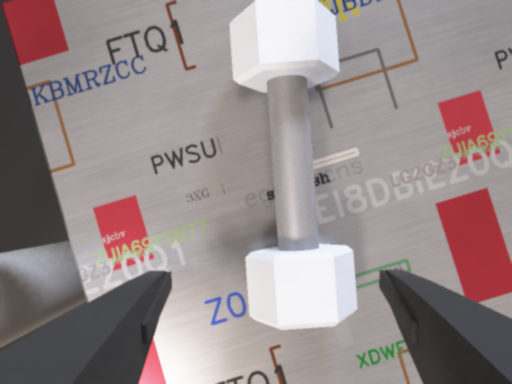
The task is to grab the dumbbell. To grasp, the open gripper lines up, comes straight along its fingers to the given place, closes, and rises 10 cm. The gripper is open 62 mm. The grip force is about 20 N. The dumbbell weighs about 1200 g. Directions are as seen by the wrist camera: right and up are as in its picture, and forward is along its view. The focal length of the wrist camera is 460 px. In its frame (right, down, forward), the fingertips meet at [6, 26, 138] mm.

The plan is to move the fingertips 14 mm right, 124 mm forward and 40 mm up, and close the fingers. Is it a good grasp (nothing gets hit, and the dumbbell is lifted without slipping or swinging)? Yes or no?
No

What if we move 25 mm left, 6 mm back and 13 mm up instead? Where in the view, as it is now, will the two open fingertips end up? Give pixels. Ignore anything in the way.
[82, 239] and [298, 237]

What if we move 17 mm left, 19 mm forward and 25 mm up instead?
[131, 194] and [313, 193]
